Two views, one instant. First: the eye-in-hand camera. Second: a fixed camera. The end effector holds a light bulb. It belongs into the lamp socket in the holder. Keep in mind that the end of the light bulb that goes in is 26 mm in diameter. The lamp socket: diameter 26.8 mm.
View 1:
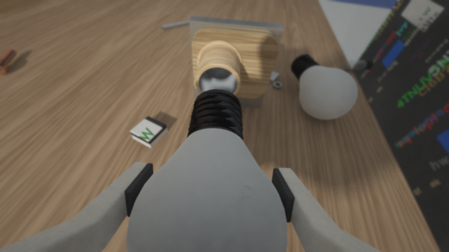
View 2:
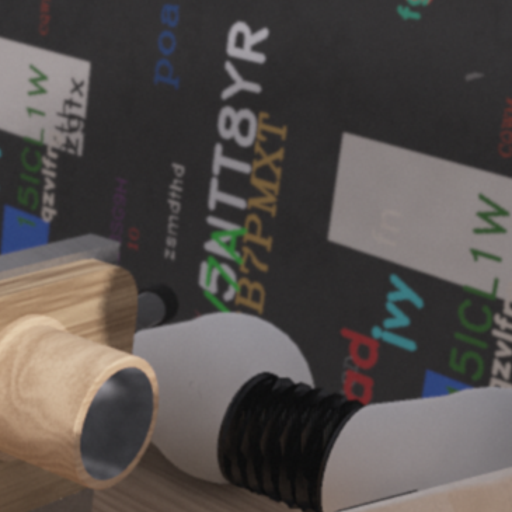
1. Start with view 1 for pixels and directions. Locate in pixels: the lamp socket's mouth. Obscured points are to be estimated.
(217, 84)
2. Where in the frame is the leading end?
(217, 107)
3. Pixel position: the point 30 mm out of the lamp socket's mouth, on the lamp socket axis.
(215, 115)
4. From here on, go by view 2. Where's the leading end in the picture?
(249, 427)
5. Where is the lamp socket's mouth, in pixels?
(117, 423)
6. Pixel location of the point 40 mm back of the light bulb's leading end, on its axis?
(418, 488)
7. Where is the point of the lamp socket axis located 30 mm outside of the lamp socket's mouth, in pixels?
(228, 466)
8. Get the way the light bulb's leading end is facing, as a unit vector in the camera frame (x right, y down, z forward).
[-0.74, -0.26, 0.62]
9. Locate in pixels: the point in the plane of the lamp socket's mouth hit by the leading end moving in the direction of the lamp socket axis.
(124, 382)
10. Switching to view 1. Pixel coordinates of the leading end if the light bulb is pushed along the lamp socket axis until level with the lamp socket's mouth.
(220, 72)
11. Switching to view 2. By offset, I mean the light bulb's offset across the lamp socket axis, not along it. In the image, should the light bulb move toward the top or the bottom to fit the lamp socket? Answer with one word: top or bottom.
bottom
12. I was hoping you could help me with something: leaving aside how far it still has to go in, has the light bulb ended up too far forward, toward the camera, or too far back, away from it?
forward
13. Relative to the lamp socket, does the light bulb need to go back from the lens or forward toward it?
Back from the lens, 3.2 mm.
